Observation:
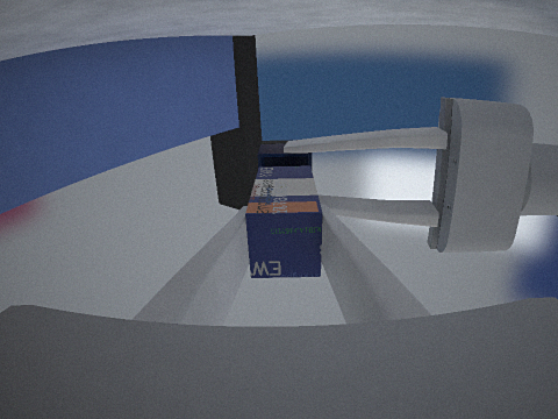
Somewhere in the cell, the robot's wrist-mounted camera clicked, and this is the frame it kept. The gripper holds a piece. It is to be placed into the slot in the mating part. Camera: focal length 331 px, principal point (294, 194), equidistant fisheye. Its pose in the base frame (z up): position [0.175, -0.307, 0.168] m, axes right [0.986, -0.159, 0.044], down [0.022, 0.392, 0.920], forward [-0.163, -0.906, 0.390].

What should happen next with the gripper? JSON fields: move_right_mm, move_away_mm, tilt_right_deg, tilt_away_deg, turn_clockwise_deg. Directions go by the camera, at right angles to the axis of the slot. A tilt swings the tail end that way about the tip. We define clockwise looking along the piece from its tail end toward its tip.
{"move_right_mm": 0.0, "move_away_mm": 0.0, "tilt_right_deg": 0, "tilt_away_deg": 0, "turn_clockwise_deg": 0}
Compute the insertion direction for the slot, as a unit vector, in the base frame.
[-0.18, -0.98, 0.05]
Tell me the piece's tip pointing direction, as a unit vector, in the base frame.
[-0.18, -0.98, 0.05]
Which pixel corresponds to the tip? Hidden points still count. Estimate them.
(285, 190)
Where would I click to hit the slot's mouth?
(285, 179)
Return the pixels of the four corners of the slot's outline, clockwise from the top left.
(261, 157), (308, 156), (308, 200), (263, 201)
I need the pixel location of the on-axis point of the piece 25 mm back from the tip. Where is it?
(285, 205)
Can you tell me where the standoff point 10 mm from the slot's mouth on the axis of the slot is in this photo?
(285, 183)
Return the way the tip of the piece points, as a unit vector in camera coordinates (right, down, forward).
[-0.02, -0.35, 0.94]
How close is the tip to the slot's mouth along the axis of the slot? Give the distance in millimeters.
Hard to tell at this size: roughly 9 to 34 mm. A closer look would settle it.
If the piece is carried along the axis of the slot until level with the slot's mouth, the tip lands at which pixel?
(285, 179)
